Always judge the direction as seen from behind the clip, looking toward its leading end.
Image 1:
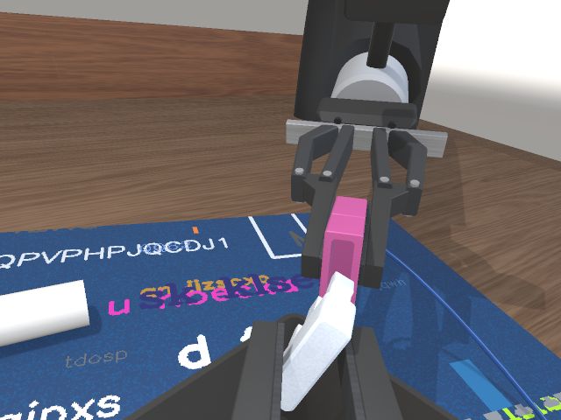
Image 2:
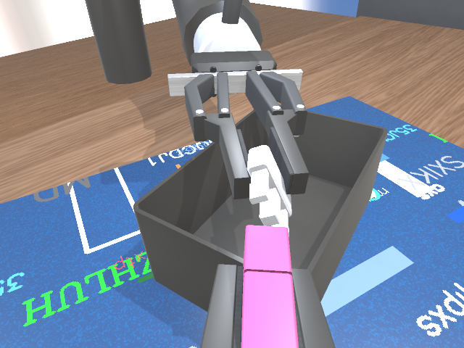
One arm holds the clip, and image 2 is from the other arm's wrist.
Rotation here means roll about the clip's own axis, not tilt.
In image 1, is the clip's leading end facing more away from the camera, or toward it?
away
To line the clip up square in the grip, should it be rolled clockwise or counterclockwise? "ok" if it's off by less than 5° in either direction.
counterclockwise
